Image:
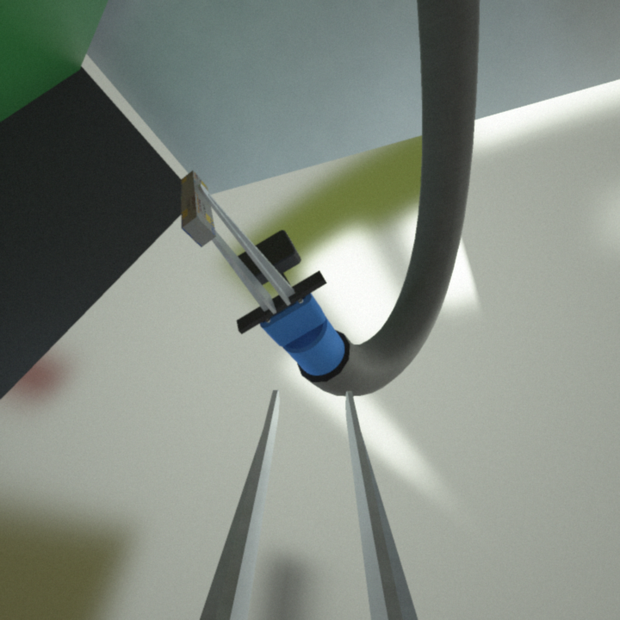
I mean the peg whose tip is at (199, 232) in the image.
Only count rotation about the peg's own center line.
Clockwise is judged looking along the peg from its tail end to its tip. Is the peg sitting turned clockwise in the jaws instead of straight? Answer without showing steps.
yes

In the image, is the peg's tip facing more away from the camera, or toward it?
toward
